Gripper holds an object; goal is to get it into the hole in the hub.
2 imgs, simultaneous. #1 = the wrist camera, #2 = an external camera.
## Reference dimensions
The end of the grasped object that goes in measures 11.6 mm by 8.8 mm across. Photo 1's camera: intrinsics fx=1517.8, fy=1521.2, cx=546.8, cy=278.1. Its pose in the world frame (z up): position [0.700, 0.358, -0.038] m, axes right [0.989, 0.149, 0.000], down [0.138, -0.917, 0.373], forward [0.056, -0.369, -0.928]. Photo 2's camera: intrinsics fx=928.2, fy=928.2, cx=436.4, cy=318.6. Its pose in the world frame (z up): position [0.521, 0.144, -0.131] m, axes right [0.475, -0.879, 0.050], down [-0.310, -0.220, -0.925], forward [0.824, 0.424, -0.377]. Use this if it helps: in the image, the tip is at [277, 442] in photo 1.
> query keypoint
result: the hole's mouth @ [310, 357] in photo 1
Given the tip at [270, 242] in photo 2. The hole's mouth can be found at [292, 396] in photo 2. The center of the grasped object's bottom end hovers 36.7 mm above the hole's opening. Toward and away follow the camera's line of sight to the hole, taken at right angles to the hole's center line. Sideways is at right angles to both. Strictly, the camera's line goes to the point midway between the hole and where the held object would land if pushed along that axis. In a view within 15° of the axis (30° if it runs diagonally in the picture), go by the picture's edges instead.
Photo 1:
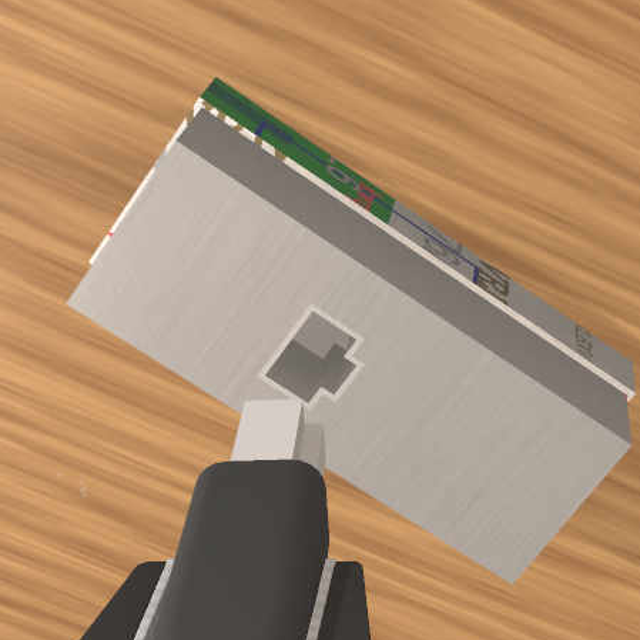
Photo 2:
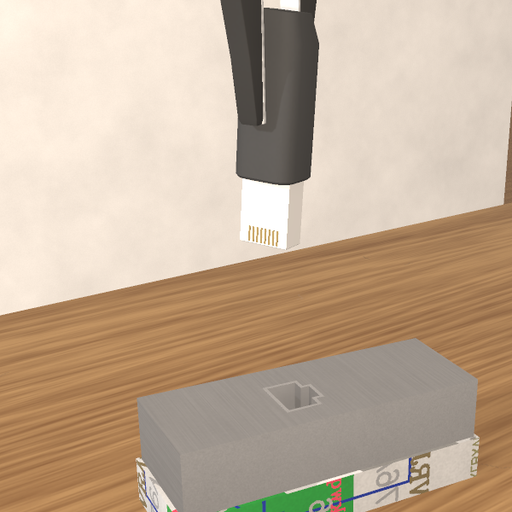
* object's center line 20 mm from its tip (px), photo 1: [258, 539]
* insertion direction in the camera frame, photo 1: [0.00, -0.37, 0.93]
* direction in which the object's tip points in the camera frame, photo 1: [-0.06, -0.41, 0.91]
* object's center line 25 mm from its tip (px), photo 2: [275, 131]
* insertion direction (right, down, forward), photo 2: [-0.05, 0.93, 0.38]
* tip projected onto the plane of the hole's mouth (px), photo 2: [272, 388]
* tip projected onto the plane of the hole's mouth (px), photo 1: [321, 317]

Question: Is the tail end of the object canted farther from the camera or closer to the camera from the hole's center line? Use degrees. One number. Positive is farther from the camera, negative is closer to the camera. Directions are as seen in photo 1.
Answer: 1

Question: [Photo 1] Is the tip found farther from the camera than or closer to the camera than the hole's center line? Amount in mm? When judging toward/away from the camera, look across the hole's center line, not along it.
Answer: 6.4 mm closer

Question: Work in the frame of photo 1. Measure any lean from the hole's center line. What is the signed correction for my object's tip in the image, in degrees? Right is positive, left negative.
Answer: 4°

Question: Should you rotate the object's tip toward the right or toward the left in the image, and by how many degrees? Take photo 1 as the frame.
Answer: Toward the right, 4°

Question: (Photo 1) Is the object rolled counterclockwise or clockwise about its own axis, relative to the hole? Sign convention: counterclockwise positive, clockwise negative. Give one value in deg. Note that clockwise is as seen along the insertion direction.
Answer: 37

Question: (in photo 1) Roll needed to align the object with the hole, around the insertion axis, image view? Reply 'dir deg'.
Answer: cw 37

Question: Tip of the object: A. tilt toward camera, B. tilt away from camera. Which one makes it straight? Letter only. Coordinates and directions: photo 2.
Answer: B
